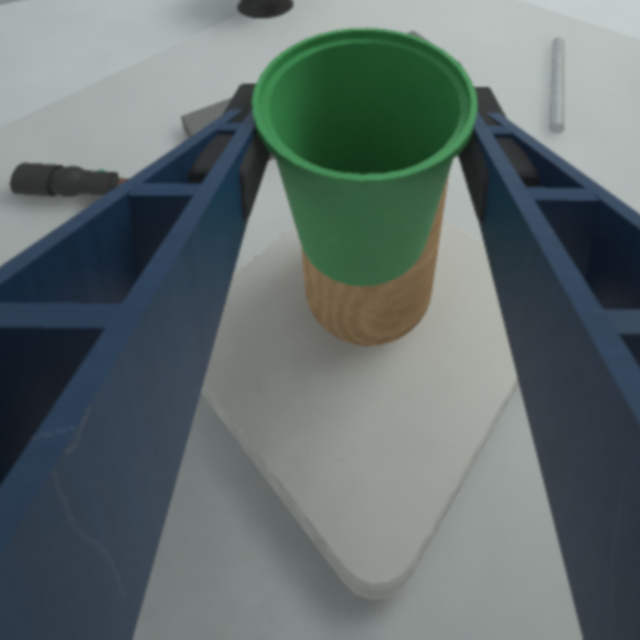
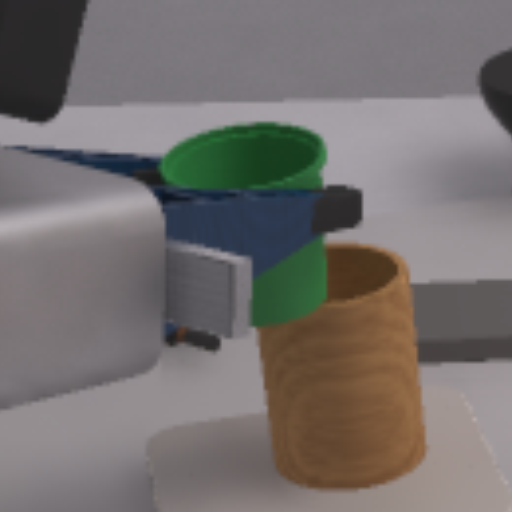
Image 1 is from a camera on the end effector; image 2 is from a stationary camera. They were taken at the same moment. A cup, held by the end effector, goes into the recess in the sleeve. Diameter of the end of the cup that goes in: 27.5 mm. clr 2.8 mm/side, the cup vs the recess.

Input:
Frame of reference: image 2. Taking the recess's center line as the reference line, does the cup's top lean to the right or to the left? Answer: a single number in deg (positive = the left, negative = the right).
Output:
2.4

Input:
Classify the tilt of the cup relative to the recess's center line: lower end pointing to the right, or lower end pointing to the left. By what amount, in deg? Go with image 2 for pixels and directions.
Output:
2.4° right

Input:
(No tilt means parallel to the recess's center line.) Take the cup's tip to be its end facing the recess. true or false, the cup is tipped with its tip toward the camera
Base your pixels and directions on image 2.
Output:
false

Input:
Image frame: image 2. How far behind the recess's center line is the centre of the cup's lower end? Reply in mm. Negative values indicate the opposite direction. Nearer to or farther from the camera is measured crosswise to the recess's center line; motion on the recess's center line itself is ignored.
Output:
-13.1

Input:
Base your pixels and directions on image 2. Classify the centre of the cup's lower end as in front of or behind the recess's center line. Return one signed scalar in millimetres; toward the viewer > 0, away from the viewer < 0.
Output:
13.1
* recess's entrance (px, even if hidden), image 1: (372, 157)
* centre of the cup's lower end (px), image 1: (363, 222)
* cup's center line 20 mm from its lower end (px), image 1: (364, 158)
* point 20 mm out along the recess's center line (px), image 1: (374, 93)
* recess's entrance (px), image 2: (329, 273)
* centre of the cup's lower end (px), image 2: (269, 298)
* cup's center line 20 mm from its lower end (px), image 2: (255, 223)
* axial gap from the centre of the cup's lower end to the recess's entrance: 0.9 mm
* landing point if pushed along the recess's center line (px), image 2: (269, 302)
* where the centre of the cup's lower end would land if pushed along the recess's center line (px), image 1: (363, 225)
